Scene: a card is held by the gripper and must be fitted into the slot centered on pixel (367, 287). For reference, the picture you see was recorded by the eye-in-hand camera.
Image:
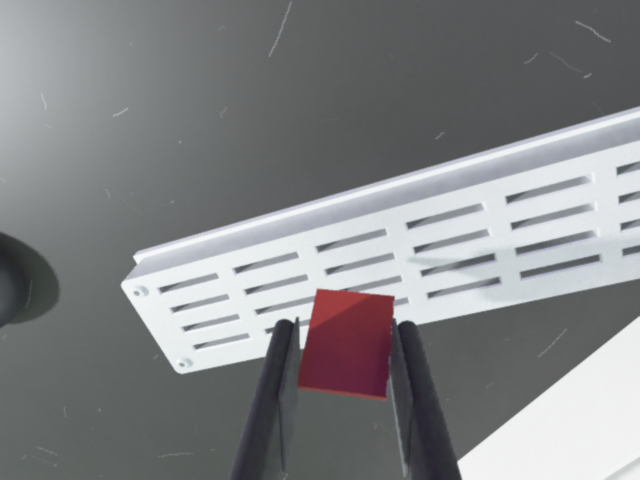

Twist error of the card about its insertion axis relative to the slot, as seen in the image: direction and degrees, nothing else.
clockwise 18.0°
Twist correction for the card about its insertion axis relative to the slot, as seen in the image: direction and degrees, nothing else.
counterclockwise 18.0°
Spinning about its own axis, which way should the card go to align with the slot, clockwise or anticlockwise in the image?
It should go anticlockwise.
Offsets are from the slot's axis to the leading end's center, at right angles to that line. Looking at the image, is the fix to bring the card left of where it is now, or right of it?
The fix is to bring it right.
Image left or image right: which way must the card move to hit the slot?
Image right
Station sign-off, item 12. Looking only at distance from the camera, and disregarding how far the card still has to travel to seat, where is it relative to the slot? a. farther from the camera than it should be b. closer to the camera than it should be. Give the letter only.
b
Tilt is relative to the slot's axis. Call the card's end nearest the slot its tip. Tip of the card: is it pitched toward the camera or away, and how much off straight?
Toward, 19.9°
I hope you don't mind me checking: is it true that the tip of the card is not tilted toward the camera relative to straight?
No
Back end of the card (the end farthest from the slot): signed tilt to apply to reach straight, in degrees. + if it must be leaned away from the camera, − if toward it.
-19.9°
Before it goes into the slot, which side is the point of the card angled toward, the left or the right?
It's angled toward the right.
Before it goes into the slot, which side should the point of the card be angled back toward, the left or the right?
It should be angled back toward the left.
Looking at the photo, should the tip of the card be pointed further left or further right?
It should be pointed further left.
